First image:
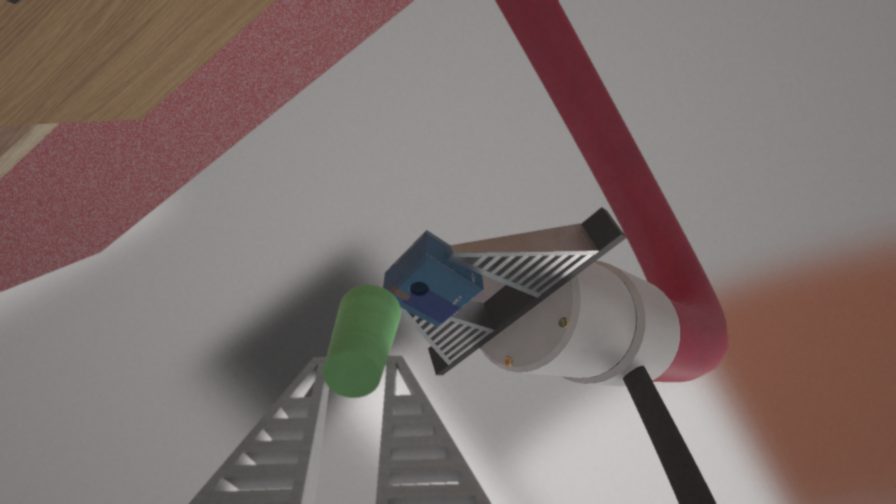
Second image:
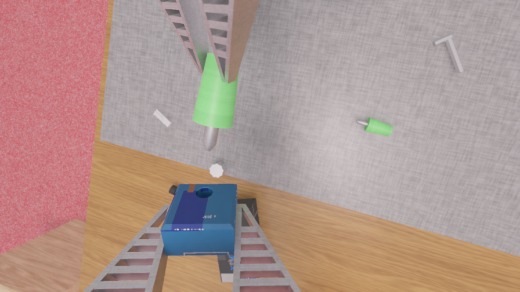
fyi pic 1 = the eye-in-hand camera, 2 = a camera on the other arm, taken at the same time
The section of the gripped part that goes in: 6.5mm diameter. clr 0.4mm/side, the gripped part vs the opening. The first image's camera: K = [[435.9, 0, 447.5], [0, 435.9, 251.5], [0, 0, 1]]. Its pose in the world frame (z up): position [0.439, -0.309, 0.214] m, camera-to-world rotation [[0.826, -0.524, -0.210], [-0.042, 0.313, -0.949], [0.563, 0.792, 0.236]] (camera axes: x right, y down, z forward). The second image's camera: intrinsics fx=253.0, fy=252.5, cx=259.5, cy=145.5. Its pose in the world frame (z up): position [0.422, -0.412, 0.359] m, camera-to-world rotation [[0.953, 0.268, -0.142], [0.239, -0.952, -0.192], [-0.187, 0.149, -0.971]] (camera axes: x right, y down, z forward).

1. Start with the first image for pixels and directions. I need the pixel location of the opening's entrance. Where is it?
[419, 289]
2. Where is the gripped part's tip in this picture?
[376, 289]
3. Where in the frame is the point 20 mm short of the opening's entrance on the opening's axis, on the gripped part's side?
[417, 330]
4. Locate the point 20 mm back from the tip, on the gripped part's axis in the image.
[367, 322]
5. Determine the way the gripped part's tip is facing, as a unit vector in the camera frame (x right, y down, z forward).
[-0.02, -0.40, 0.92]
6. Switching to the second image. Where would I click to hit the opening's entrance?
[204, 192]
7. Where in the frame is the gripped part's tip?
[208, 150]
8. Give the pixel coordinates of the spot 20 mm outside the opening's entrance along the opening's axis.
[200, 153]
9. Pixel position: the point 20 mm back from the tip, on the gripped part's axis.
[215, 110]
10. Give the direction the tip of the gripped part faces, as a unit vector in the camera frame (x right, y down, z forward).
[-0.22, 0.93, 0.29]
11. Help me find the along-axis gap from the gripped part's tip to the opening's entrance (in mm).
11.8
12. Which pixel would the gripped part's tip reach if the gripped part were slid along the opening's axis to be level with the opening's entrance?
[209, 170]
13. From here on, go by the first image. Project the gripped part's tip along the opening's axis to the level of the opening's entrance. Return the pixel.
[379, 266]
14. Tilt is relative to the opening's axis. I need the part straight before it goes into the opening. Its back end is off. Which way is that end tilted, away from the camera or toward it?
Toward the camera.
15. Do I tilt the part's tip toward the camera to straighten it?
Yes.
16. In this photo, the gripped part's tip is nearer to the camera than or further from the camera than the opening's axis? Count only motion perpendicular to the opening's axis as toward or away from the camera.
Nearer
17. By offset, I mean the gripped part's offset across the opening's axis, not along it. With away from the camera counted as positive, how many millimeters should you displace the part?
9.5 mm
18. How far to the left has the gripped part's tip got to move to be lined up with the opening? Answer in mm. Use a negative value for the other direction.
-14.9
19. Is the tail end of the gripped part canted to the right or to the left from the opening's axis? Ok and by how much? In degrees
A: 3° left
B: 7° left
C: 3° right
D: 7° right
A
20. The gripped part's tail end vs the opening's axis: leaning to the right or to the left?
Left
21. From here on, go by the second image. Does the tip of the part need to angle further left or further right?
Further right
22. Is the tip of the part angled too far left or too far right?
Too far left
